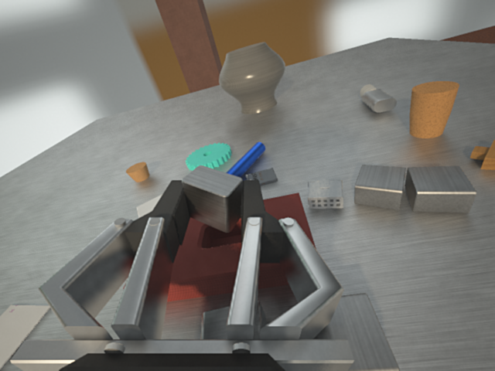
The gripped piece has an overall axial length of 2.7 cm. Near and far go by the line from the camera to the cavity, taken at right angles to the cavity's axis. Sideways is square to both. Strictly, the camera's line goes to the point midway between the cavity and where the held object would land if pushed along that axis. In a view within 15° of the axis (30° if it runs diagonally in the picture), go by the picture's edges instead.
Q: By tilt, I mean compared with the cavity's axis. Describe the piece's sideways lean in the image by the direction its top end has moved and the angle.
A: Right, 12°
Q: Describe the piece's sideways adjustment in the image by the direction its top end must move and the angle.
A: Left, 12°
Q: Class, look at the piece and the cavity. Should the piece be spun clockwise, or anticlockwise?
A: anticlockwise
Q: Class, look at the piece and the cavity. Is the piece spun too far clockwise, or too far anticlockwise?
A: clockwise
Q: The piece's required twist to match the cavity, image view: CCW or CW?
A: CCW
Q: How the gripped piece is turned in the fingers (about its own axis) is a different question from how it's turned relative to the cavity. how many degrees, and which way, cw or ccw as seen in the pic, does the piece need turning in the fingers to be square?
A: 27° ccw
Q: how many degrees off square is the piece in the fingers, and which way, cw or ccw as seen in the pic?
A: 27° cw
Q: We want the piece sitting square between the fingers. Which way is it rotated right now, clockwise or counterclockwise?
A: Right now it's rotated clockwise, by 27°.
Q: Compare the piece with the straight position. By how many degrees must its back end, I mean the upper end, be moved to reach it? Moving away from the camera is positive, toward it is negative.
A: +10°
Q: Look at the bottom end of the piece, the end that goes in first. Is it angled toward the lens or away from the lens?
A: away
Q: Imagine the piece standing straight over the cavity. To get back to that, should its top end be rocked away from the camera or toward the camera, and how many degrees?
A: Away from the camera, 10 degrees.
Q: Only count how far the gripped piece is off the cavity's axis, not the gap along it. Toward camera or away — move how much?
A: 2.0 mm away from the camera.
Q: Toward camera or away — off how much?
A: 2.0 mm toward the camera.
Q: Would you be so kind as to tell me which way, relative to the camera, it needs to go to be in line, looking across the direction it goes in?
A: Away from the camera
